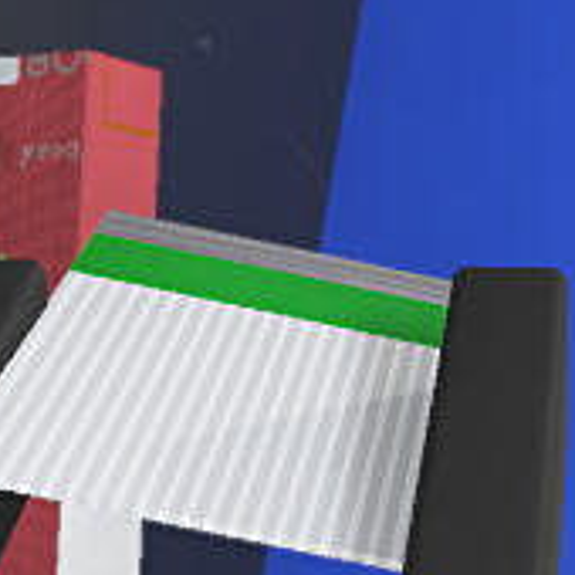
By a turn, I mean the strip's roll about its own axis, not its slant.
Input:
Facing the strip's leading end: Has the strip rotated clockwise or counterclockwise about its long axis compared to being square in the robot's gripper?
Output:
counterclockwise

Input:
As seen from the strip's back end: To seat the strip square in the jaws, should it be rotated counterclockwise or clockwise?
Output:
counterclockwise

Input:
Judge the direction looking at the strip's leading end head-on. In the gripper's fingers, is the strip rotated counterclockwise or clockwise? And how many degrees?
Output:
11.8° counterclockwise

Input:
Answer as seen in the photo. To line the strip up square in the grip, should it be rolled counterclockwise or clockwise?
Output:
counterclockwise
